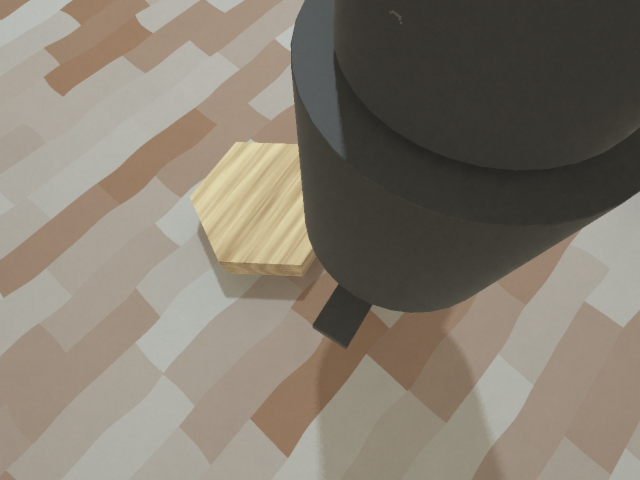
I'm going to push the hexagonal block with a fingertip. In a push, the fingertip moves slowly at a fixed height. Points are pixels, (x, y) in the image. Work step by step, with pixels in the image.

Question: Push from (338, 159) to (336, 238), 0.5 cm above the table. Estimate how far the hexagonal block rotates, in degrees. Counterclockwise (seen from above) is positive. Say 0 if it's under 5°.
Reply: Center of mass: (268, 208)
Looking along the push, its line passes 3.2 cm left of the center of mass.
Pushing on the left turns it clockwise.
Answer: -22
